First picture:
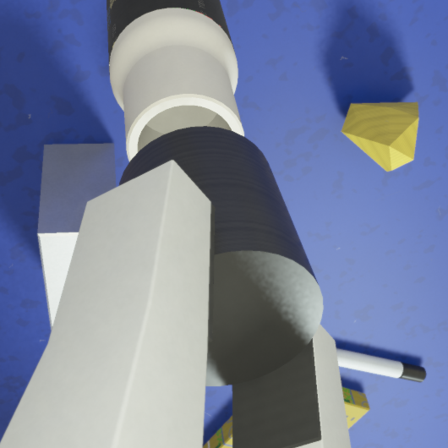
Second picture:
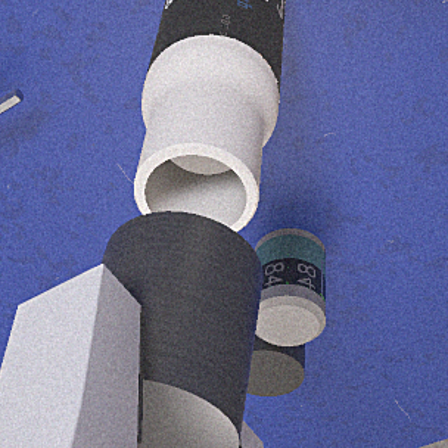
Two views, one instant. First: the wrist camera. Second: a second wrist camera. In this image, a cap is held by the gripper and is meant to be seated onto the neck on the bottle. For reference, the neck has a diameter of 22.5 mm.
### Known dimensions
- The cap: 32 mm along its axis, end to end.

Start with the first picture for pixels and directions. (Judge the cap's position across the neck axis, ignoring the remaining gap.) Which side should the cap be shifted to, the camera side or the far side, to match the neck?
The far side, 1.7 mm.
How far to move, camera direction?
1.7 mm away from the camera.
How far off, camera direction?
1.7 mm too close to the camera.
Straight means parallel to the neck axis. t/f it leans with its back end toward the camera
true
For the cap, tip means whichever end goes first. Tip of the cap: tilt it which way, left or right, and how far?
3° to the right
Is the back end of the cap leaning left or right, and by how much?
Right, 3°
